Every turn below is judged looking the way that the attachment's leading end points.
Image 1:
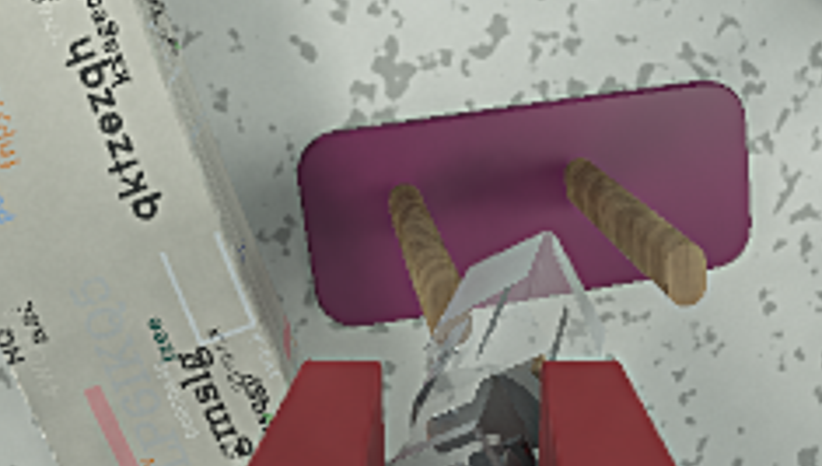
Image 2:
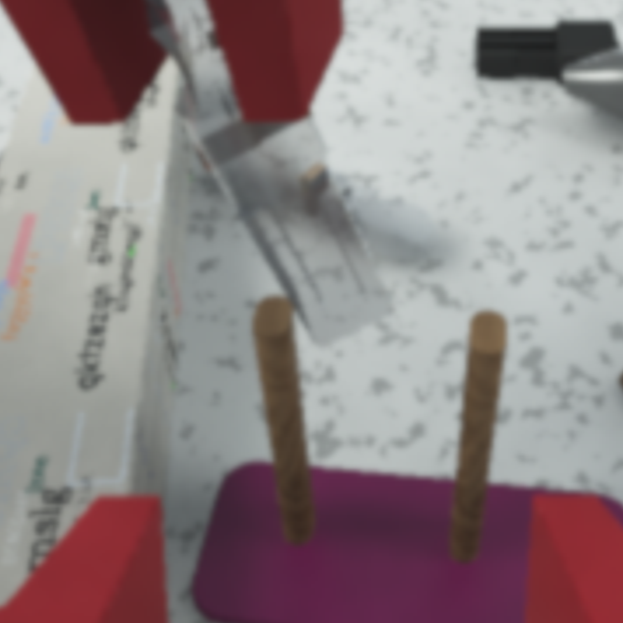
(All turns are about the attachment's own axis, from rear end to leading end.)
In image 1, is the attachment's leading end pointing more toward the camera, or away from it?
Away
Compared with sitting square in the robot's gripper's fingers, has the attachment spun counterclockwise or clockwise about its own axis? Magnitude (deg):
29.3 deg counterclockwise
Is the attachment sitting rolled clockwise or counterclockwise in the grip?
Counterclockwise
